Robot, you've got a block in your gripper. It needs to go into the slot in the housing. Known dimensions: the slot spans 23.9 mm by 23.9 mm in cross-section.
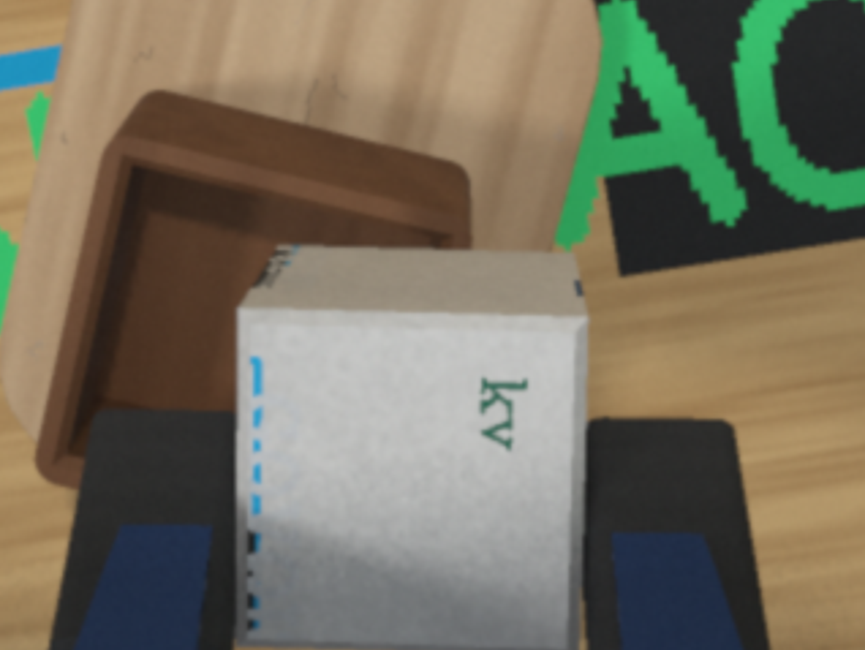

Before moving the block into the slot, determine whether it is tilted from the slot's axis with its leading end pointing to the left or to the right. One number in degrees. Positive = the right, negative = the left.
2
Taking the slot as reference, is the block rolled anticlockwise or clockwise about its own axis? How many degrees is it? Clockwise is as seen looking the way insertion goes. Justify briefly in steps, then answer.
Across its leading end, its midline runs from (289,388) to (558,395)
Matched to the slot, that would run from (293,358) to (554,425)
So it's rolled about 13° anticlockwise
=> Anticlockwise, 13 deg
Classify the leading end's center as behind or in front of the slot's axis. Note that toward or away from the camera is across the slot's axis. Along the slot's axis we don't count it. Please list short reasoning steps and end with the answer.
Leading end at (423,391), slot at (250,352)
Gap along the axis ≈ 11.0 mm
Pushed straight in, it lands at (425,339)
Its miss has a component of 40.7 px toward the viewer
Scale that way ≈ 12.55 px/mm
Offset = 40.7 / 12.55 = 3.2 mm
=> In front
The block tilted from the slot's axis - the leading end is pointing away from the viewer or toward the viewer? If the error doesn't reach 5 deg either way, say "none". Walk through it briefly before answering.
Leading end at (423,391)
20 mm back along its center line: (411,470)
If it were straight, that would be at (419,509)
The difference has a component of 36.0 px toward the viewer
At about 15.46 px/mm, that's 36.0 / 15.46 = 2.3 mm
Its back end leans asin(2.3 / 20) = 7° that way, so its leading end points away from the viewer
=> Away
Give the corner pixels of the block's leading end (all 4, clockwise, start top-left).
(290,255), (562,262), (555,527), (287,519)
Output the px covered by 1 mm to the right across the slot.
13.2
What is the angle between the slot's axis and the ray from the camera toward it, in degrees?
20 deg
